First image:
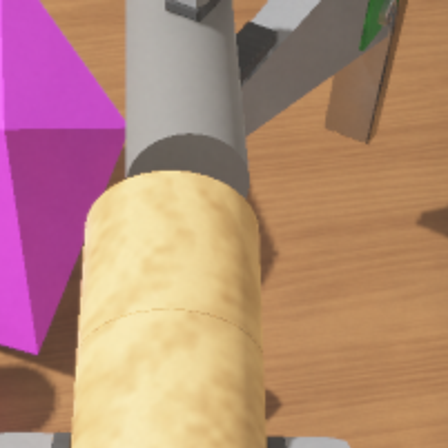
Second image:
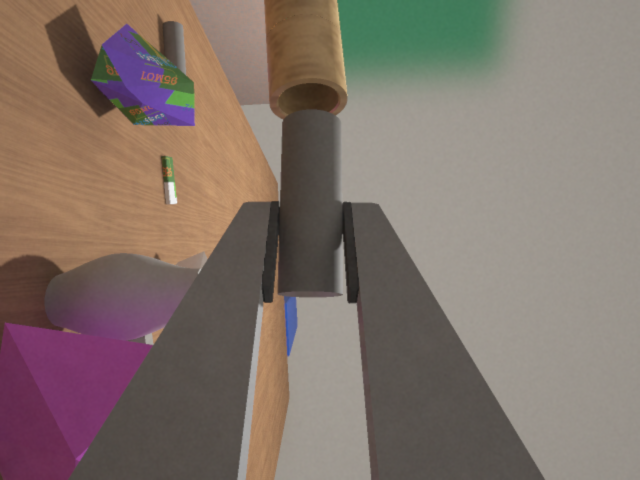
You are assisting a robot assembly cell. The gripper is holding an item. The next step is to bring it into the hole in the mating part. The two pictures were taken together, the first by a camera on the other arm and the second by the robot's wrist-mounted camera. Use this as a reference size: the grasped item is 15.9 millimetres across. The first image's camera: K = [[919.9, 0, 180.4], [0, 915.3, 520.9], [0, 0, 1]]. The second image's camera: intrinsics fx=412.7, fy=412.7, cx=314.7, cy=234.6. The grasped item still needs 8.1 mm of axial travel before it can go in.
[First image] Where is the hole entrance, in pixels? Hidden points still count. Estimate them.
(172, 236)
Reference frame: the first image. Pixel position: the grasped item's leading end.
(187, 186)
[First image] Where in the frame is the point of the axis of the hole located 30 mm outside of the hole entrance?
(174, 68)
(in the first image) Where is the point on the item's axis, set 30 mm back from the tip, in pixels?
(180, 42)
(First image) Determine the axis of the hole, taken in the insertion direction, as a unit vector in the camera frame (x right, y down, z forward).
[-0.01, 0.91, -0.41]
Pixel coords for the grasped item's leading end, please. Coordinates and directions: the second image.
(311, 125)
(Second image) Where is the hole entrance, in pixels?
(308, 102)
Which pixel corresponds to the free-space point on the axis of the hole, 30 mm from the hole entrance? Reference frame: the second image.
(316, 205)
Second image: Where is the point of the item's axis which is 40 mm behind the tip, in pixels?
(310, 274)
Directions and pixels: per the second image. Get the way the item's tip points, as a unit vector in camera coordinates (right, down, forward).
[0.01, -0.97, 0.23]
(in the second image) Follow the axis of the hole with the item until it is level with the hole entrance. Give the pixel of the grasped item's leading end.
(309, 98)
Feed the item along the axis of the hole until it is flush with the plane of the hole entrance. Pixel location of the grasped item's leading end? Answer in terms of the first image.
(187, 235)
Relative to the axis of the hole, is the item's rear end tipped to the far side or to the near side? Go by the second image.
Far side
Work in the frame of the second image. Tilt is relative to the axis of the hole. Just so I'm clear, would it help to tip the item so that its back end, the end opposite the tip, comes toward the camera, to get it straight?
Yes
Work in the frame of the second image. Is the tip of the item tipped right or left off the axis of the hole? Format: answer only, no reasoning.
Right
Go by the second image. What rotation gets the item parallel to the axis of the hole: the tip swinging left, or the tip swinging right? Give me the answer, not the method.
Left
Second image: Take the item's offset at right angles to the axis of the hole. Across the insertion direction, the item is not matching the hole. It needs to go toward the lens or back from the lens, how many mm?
Back from the lens, 1.9 mm.
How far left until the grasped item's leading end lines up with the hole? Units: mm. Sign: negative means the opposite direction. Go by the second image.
0.4
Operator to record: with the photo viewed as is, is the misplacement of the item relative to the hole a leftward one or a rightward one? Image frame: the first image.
Rightward
